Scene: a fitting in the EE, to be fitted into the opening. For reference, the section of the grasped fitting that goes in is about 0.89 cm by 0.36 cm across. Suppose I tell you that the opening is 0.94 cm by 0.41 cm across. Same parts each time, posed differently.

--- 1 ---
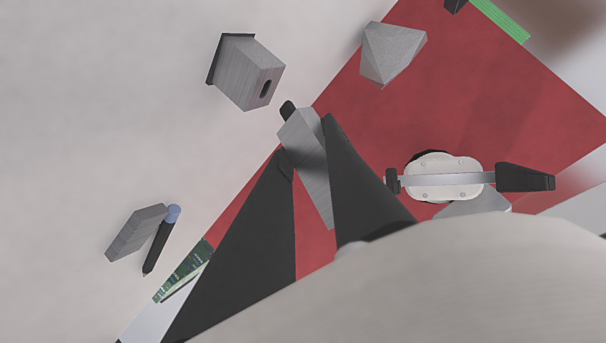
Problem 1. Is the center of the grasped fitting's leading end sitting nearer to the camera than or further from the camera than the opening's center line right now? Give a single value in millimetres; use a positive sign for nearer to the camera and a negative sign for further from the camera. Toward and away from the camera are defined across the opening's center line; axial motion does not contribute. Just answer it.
-4

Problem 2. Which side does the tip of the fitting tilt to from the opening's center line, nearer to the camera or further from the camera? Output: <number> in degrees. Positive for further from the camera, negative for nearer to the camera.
+3

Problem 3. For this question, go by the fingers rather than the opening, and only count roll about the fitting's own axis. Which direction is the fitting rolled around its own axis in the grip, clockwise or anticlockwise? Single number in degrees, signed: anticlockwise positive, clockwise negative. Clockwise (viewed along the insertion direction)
+28

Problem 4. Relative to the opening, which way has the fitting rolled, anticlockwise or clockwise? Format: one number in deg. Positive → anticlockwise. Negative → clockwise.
+1
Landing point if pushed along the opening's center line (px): (269,91)
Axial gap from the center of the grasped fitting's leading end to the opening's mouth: 10 mm

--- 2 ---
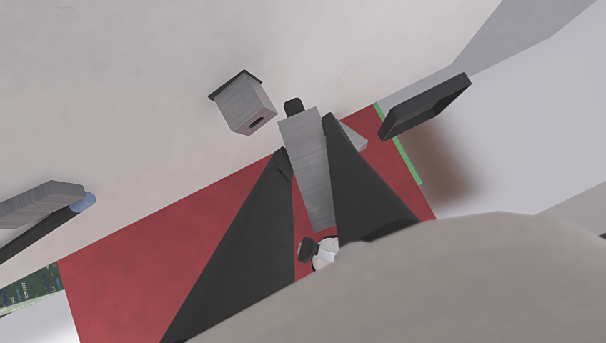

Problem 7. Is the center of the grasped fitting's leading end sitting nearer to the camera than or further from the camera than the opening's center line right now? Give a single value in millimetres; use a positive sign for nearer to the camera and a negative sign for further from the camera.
+24

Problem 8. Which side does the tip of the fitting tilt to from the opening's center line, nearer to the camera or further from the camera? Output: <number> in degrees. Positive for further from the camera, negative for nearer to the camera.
-2

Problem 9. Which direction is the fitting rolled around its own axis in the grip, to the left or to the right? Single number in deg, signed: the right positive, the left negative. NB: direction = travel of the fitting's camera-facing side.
+15

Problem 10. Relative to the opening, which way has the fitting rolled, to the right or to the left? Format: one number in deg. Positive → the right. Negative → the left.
+15
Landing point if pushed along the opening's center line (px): (279,82)
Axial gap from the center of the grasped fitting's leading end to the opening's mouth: 11 mm

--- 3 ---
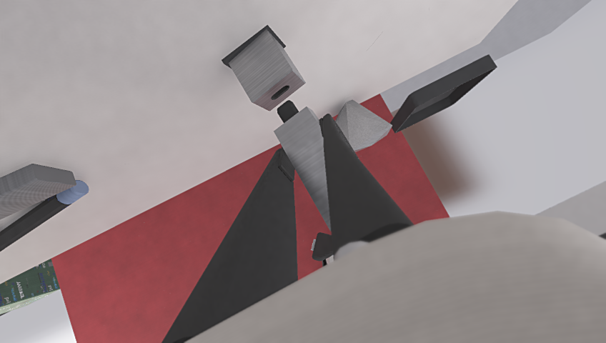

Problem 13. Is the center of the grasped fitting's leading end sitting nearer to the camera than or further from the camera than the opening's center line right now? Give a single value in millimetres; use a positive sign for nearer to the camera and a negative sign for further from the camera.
-1

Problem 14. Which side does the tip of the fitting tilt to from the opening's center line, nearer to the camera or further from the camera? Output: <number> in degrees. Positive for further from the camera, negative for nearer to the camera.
-3

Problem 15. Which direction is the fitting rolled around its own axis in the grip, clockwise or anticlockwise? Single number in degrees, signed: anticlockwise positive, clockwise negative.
0

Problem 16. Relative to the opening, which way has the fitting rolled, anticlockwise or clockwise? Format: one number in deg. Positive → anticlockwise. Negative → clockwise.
0
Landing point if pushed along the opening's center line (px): (277,95)
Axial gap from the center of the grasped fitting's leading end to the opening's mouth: 5 mm

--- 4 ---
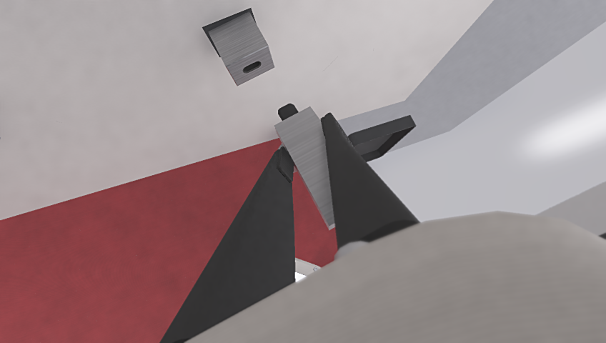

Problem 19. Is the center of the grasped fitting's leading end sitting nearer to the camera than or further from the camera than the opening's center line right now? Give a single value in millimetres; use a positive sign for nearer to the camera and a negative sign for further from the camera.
+2

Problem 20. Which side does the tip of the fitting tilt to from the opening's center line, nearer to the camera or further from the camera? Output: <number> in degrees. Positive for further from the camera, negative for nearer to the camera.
+5

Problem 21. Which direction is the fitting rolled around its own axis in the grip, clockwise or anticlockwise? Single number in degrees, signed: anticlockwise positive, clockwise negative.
-21

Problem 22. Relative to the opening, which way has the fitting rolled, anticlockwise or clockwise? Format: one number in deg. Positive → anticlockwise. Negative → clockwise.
-2
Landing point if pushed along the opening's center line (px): (259,60)
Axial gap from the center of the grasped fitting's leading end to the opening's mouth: 30 mm

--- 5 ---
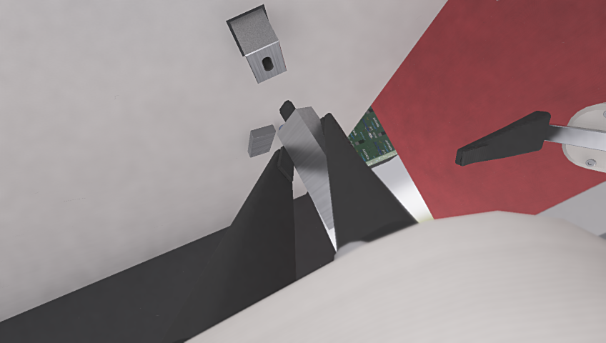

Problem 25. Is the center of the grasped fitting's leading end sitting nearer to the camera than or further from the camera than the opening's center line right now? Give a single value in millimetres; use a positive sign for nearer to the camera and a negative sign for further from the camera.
+5

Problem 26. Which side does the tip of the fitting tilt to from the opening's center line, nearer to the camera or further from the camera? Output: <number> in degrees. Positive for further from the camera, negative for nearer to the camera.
-6

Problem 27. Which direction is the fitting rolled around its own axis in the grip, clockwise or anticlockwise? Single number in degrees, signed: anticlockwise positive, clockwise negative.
+32

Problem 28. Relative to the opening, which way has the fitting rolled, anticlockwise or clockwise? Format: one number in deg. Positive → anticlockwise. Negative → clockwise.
-40
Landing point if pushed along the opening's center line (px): (262,59)
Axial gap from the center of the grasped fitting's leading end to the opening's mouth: 29 mm

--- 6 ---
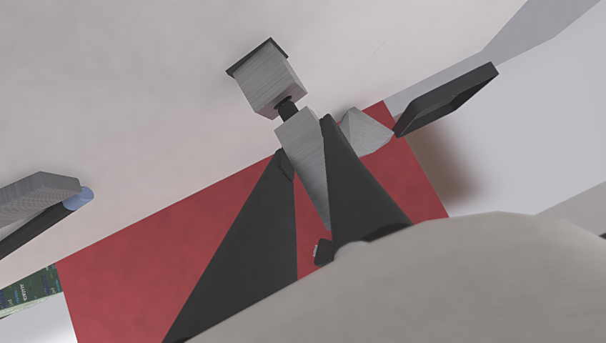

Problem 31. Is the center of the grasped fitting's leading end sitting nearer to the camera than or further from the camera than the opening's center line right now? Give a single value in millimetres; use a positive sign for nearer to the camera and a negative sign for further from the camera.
0

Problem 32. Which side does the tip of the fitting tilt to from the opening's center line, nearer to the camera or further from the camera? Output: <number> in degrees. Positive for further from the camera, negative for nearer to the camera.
0

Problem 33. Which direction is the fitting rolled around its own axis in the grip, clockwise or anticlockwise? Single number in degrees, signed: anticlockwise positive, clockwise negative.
0

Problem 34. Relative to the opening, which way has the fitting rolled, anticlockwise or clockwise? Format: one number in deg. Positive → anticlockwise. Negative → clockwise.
0
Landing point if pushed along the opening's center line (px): (282,102)
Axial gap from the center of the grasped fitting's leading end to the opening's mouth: 2 mm

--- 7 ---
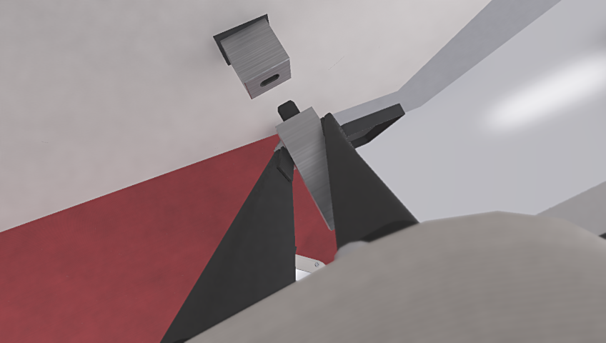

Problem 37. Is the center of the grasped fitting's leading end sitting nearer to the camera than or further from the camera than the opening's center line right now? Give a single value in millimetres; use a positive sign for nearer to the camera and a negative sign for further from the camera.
0

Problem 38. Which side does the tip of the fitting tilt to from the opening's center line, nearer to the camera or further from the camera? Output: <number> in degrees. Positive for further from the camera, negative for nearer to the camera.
0

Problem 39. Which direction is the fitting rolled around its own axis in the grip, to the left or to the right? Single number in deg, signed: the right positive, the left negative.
+20

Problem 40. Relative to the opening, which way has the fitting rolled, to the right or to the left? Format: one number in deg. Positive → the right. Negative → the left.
0
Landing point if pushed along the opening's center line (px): (270,80)
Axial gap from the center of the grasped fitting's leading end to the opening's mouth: 14 mm

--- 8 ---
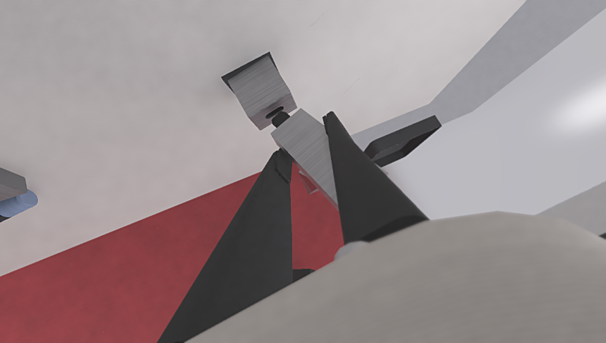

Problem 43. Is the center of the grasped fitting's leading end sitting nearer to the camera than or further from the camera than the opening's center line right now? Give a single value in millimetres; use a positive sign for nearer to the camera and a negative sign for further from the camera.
0

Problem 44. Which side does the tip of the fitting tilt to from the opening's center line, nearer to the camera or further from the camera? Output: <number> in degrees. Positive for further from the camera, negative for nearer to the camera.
+13

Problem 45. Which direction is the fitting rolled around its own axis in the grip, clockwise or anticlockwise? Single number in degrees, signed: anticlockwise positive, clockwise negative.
-18

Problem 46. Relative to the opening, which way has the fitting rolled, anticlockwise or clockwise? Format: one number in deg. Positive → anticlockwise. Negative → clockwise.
-6
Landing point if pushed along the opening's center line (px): (275,112)
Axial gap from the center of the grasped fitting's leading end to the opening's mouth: 3 mm
